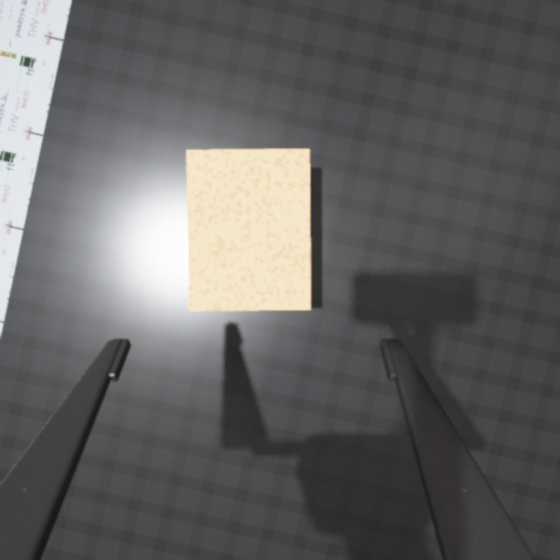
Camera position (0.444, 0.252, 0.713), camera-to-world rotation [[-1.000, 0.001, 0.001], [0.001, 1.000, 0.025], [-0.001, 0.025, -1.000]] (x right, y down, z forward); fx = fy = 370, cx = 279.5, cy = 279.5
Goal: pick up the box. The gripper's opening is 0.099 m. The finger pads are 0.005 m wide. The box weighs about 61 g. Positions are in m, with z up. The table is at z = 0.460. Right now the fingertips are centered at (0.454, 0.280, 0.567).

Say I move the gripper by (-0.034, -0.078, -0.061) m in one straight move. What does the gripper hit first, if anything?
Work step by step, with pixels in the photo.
Path of the gripper's tip: (255, 341) to (322, 180)
Height above the table: 0.107 m to 0.047 m
Nothing is in the way.
Answer: Nothing

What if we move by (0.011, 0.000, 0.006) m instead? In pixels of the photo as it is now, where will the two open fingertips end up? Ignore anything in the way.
(95, 344) and (355, 344)

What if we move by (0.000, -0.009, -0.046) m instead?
(166, 306) and (356, 306)

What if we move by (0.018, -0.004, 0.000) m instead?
(86, 331) and (335, 331)

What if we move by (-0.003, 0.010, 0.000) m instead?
(139, 365) and (387, 365)
